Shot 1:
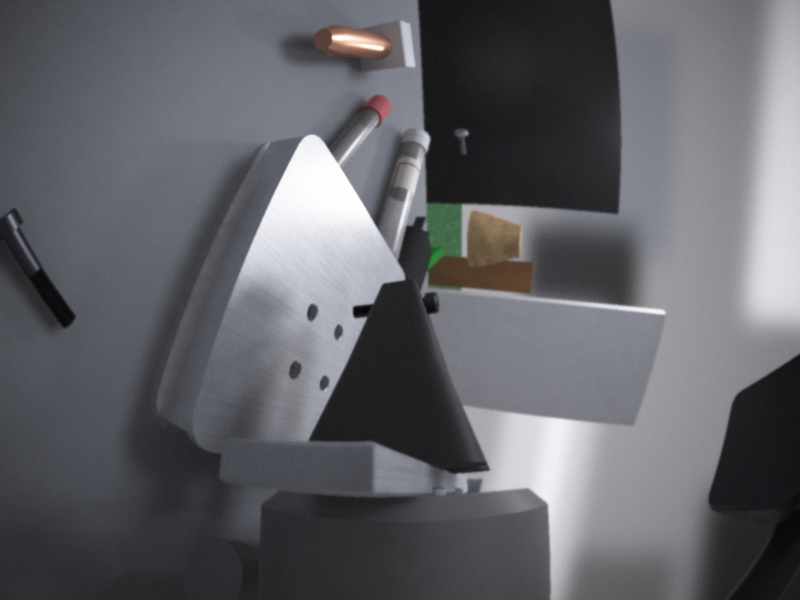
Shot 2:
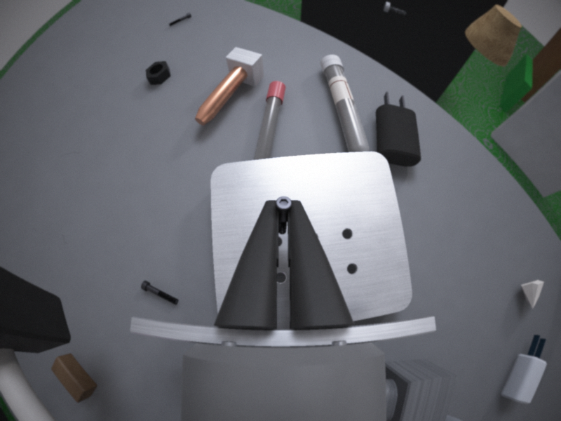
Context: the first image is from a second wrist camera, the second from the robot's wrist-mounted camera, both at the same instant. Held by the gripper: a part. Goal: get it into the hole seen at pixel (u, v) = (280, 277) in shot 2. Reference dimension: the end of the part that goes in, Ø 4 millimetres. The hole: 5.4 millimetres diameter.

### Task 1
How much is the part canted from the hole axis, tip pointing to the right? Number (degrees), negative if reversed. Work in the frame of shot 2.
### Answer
-1.4

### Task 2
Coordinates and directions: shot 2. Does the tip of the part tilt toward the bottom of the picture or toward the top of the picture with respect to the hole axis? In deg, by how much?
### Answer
14.7 degrees down

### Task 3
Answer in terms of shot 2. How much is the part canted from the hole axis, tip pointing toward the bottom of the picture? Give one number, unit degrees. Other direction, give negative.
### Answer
14.7

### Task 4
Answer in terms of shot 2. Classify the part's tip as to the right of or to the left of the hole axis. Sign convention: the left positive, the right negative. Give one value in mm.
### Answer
-0.8

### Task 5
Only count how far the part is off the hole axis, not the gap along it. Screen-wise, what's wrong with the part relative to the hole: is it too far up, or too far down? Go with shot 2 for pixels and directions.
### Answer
It's too far up on the screen.

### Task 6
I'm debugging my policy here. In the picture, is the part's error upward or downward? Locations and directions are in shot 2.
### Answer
Upward
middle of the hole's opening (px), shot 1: (295, 370)
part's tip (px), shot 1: (354, 312)
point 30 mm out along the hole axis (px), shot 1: (389, 391)
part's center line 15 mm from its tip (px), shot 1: (403, 306)
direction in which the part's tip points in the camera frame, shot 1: [-0.97, 0.12, 0.21]
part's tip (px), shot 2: (282, 230)
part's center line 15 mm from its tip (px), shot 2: (283, 215)
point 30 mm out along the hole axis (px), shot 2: (280, 277)
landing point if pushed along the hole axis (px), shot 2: (282, 235)
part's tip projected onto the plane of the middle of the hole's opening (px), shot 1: (319, 307)
